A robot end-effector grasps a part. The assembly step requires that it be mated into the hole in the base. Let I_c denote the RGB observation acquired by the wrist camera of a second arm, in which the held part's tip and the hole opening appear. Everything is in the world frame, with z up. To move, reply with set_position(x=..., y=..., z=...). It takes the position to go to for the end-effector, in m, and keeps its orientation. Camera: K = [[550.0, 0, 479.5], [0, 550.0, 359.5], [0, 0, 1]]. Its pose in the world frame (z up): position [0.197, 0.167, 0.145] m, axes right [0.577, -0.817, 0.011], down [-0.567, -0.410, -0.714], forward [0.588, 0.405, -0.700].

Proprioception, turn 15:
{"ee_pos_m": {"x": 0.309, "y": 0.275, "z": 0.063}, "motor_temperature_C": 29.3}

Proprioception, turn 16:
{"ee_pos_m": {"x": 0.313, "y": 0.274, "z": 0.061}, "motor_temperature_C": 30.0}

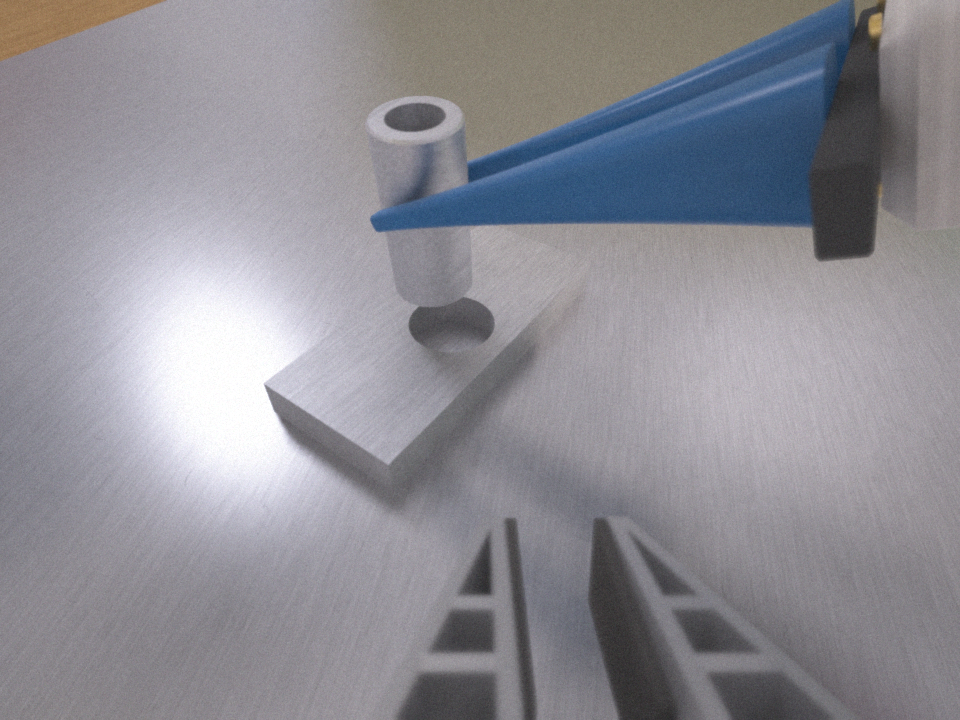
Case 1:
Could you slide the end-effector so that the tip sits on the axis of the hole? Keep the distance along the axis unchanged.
set_position(x=0.313, y=0.267, z=0.061)
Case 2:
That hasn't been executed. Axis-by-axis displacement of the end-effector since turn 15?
{"x": 0.004, "y": -0.001, "z": -0.002}
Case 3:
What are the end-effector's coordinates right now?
{"x": 0.313, "y": 0.274, "z": 0.061}
